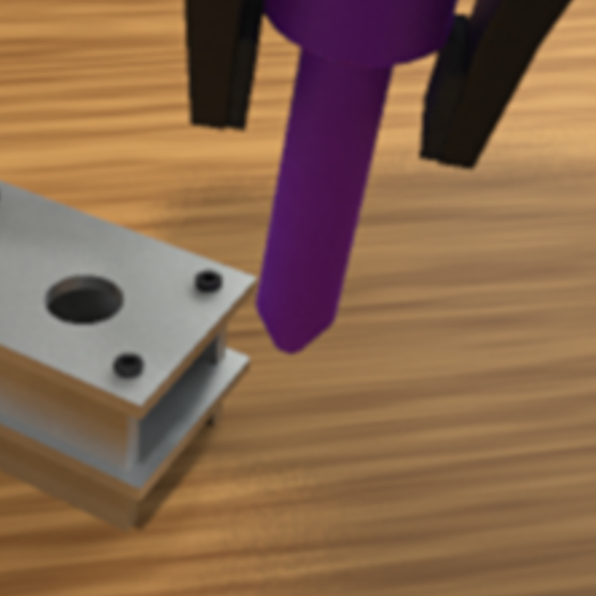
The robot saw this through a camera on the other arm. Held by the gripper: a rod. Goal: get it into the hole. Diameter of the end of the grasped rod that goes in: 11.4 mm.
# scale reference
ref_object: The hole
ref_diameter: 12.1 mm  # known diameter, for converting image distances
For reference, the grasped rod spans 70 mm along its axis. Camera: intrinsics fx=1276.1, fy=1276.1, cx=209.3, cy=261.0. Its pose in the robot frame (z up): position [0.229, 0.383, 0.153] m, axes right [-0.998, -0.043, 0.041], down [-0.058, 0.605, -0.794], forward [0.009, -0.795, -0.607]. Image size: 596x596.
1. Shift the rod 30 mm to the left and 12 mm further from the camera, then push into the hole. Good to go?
No. Tilt the rod's rear end 4° to the left and 3° further from the camera, pivoting on its bottom. Then make that move, and slide it straight in.
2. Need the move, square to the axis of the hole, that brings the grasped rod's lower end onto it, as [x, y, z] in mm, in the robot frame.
[30.7, -10.8, 0.0]
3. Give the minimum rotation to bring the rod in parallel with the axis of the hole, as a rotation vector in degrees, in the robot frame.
[3, 4, 0]
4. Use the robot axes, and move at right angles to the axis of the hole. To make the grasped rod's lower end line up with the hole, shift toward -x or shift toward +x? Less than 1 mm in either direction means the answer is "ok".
+x
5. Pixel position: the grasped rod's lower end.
(288, 342)
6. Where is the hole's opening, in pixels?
(84, 299)
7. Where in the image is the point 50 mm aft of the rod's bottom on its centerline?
(350, 39)
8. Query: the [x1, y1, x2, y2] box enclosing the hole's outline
[44, 275, 124, 325]
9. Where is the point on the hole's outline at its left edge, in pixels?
(44, 297)
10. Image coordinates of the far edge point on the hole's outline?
(87, 274)
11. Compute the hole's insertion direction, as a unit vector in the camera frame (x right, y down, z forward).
[-0.04, 0.79, 0.61]
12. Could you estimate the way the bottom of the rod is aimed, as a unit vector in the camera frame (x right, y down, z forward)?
[-0.11, 0.76, 0.65]
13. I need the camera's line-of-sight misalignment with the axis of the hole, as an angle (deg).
51°
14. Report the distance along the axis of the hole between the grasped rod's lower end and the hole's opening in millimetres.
3 mm
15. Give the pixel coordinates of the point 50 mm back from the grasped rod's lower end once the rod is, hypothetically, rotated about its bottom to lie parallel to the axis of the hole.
(321, 26)
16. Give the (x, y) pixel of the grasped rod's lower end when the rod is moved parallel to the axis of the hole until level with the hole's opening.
(287, 358)
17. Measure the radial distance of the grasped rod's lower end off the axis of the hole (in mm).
33 mm
